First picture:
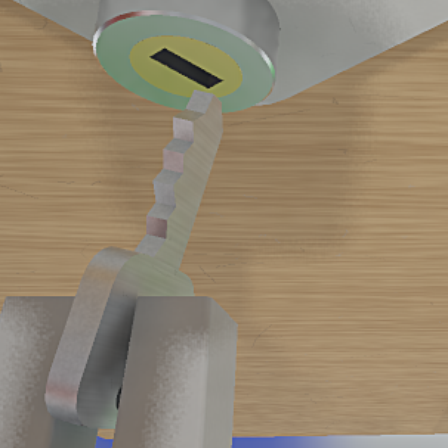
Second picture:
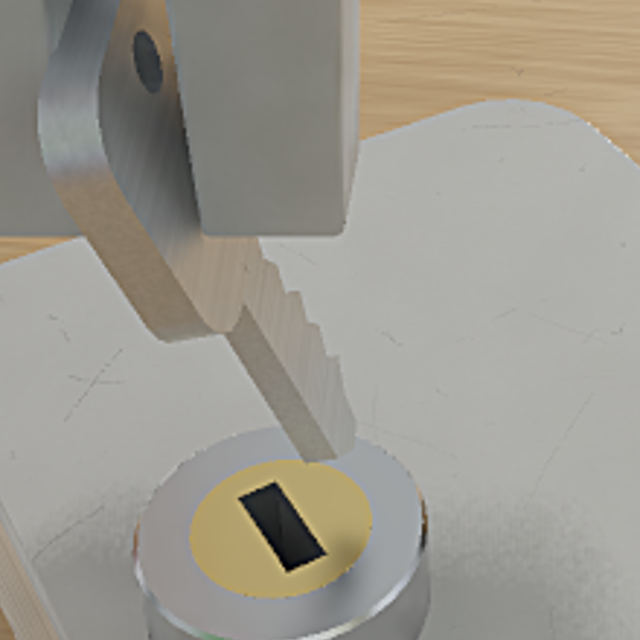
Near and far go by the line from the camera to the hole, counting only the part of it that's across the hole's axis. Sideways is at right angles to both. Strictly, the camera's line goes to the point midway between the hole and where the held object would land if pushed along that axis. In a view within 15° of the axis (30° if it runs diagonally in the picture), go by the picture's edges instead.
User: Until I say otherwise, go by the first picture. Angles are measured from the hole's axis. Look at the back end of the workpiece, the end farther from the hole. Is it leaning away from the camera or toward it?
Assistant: Away
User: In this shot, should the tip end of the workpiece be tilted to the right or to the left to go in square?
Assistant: It should be tilted to the left.
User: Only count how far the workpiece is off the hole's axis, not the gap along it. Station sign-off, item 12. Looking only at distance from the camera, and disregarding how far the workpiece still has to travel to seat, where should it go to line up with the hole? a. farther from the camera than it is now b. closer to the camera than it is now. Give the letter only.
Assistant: a
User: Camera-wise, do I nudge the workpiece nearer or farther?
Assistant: farther
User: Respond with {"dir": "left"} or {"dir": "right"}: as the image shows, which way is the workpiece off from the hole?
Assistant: {"dir": "right"}
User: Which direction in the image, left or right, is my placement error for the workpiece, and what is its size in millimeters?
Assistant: Right, 2.9 mm
